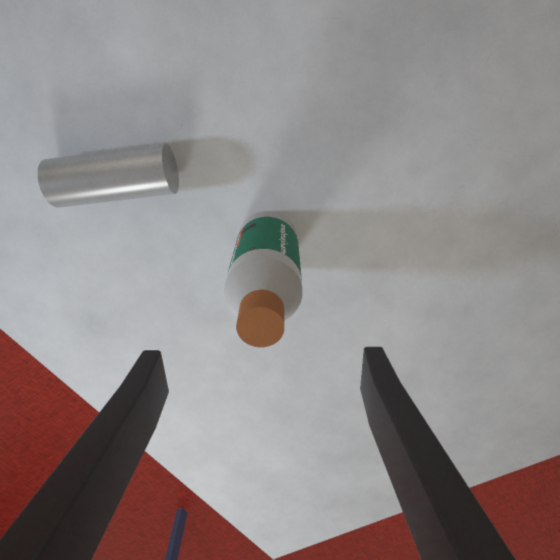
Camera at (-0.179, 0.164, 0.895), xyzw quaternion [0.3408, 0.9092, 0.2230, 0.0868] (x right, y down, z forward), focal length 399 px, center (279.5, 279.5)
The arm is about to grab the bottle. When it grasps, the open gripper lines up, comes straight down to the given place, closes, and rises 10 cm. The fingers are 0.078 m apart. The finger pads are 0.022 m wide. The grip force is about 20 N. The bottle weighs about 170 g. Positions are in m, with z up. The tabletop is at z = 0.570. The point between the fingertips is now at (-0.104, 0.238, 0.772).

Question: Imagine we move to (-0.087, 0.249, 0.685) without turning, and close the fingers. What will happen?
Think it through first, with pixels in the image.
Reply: Open fingertips: (196, 301) and (323, 299)
Their height above the table: 0.115 m
Way in: clear.
The fingers overlap it by 0.020 m from their tips.
Width at the pads: 0.027 m
Once gripped, the pads press on it head-on.
Weight: about 170 g
Center of mass: (265, 268), 0.006 m horizontally from the middle of where it's gripped
The pads can hold that.
Answer: It's held firmly, and lifts cleanly.

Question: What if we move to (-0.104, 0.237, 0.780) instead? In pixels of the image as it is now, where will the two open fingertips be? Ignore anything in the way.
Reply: (157, 386) and (364, 383)

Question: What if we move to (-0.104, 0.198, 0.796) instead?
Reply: (47, 349) and (299, 345)

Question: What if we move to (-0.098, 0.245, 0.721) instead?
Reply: (193, 320) and (343, 317)

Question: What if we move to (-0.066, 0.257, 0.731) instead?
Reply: (165, 378) and (311, 376)
